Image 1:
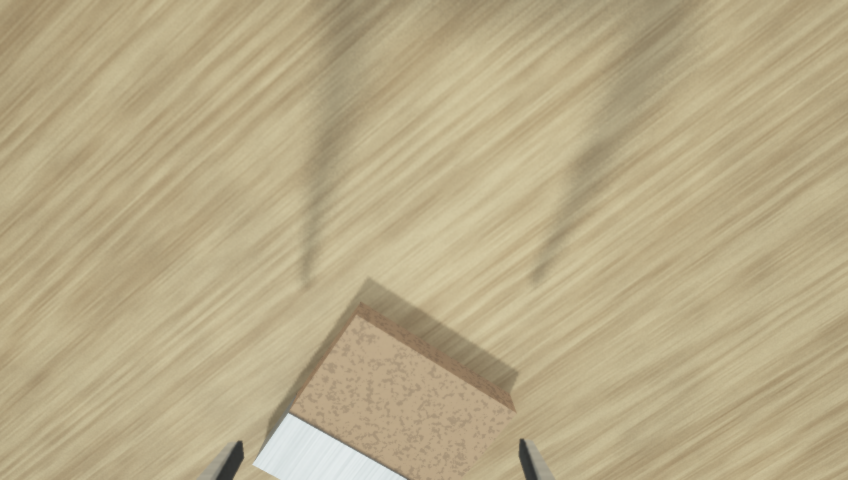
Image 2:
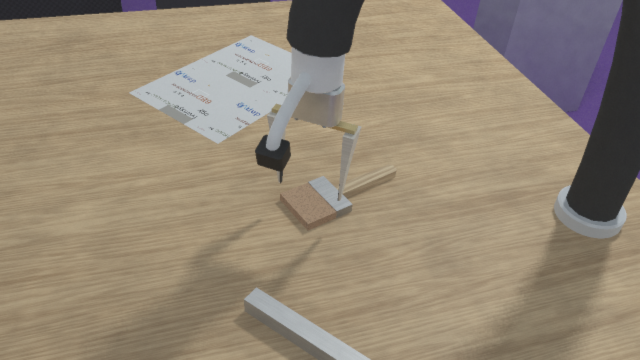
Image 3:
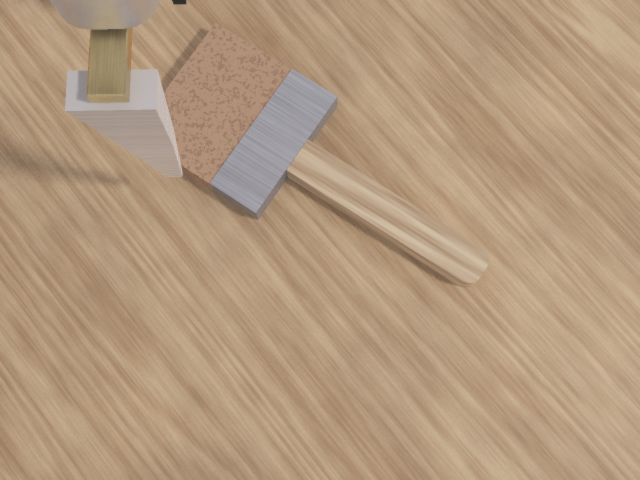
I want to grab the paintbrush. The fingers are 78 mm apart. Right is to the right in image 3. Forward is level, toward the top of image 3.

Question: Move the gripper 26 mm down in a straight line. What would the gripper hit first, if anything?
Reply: Nothing
